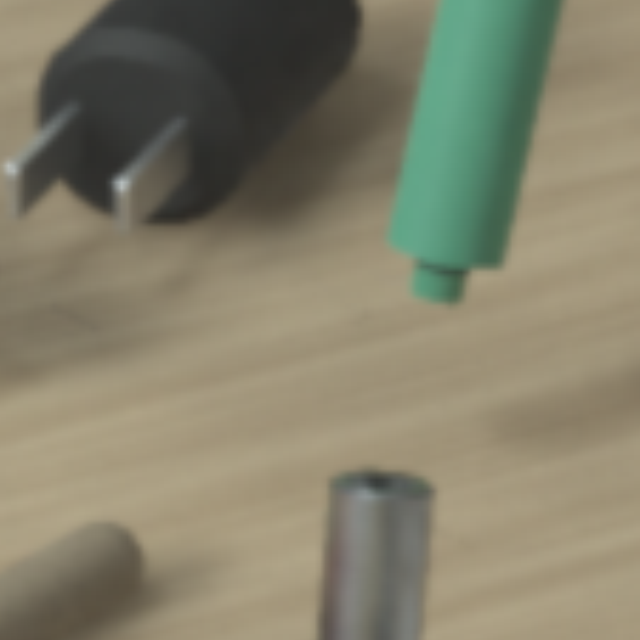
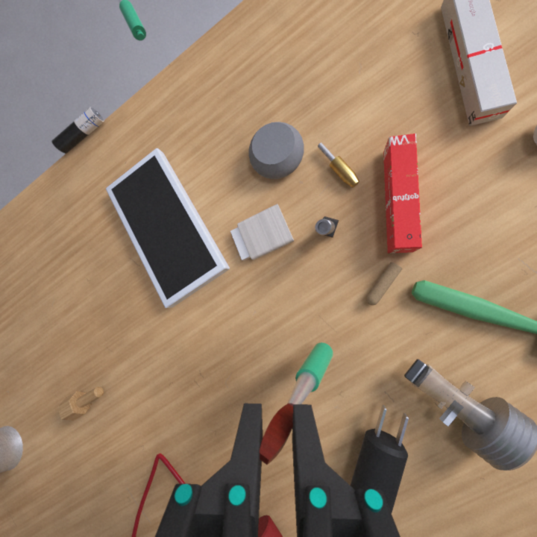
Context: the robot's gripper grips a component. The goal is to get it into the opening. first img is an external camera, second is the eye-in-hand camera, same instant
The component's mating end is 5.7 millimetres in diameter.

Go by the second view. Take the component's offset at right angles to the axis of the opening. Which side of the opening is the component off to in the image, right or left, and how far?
Right, 3.6 mm

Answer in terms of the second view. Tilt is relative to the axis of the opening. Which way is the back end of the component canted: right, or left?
It's canted left.

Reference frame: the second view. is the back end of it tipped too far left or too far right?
left

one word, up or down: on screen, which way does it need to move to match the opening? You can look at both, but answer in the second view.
up

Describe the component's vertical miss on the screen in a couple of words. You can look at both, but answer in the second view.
Too far down
